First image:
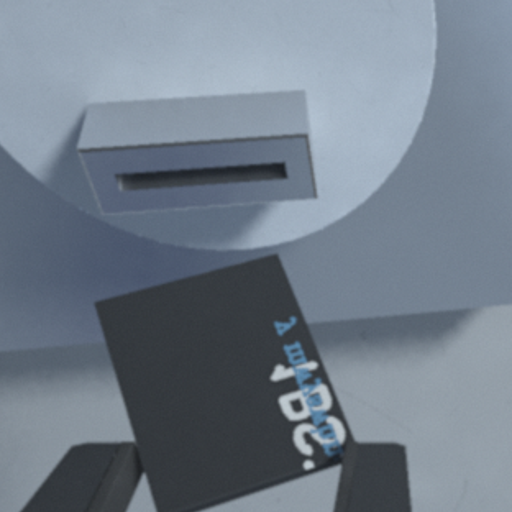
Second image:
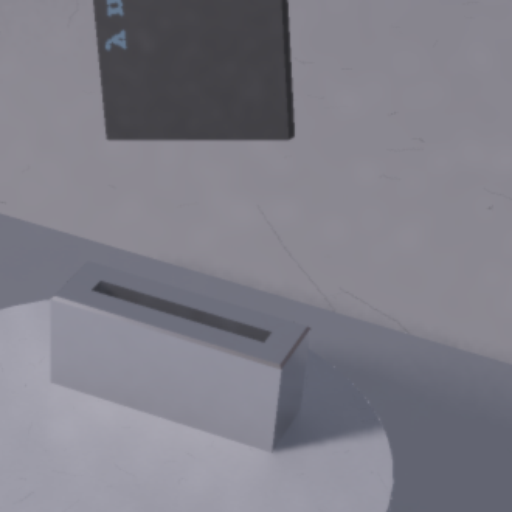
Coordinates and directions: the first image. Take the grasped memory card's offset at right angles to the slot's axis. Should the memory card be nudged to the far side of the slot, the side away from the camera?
No
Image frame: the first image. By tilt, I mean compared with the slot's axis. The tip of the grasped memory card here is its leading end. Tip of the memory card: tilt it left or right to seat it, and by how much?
Right by 18°
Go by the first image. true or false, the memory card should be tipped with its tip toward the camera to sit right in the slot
false
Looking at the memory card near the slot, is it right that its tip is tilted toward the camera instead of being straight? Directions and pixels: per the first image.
Yes
